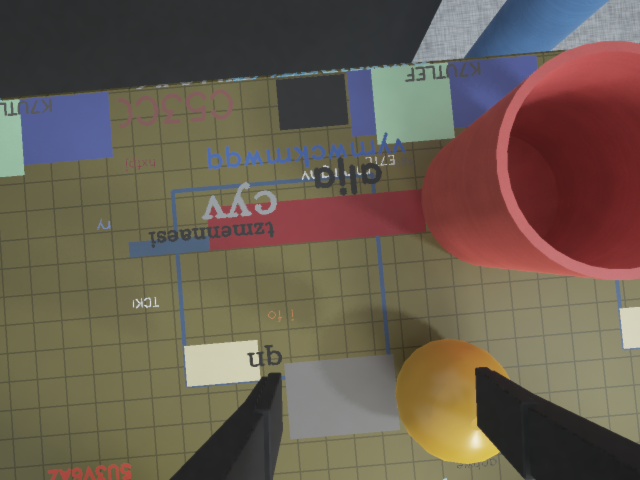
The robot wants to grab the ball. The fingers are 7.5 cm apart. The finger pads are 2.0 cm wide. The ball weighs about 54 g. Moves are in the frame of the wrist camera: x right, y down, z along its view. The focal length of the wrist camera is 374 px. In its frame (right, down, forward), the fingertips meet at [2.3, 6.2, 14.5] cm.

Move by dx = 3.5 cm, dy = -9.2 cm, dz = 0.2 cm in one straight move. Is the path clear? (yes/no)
no
